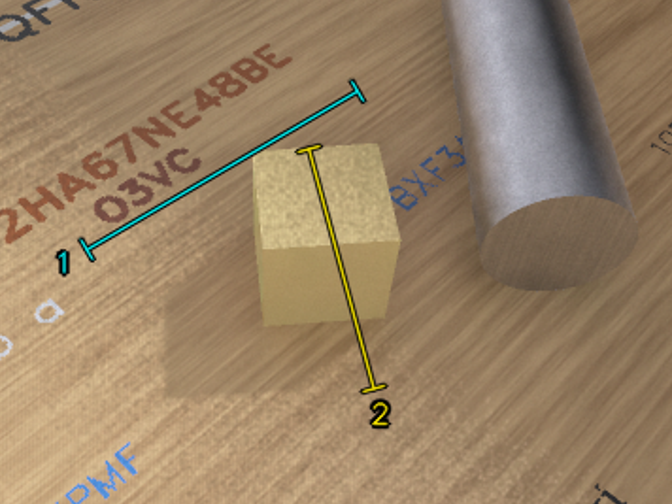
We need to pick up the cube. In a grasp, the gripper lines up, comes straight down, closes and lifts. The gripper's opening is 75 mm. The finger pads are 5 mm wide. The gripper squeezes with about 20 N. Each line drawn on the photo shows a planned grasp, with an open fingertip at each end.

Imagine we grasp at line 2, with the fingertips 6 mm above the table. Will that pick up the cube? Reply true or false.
true
